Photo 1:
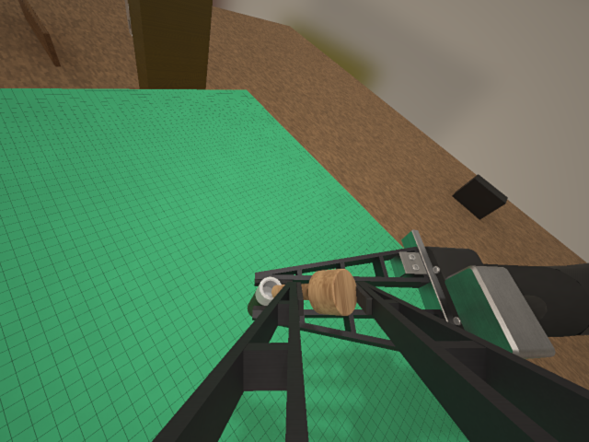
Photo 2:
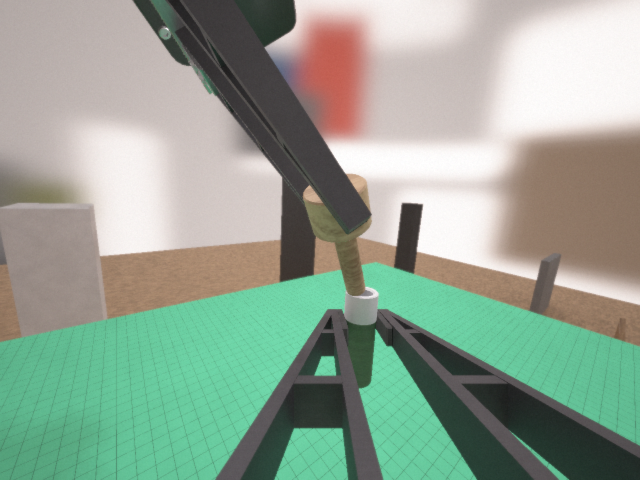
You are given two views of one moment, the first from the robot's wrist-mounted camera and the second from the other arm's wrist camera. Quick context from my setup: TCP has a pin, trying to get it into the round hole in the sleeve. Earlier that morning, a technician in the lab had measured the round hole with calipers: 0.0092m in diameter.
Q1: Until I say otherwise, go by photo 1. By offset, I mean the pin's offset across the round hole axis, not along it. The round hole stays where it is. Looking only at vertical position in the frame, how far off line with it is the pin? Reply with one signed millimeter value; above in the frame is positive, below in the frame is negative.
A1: -3.0 mm

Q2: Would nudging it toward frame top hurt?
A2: No

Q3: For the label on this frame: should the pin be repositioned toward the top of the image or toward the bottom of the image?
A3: Top

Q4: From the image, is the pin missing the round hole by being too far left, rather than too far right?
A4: No

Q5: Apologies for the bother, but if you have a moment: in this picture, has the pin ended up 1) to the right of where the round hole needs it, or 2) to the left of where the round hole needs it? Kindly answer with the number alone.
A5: 1

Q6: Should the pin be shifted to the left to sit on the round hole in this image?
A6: Yes

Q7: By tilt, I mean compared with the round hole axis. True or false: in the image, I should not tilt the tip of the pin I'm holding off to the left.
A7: True

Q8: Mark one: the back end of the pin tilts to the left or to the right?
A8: right

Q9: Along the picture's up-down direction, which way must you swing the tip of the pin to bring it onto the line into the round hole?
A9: Downward
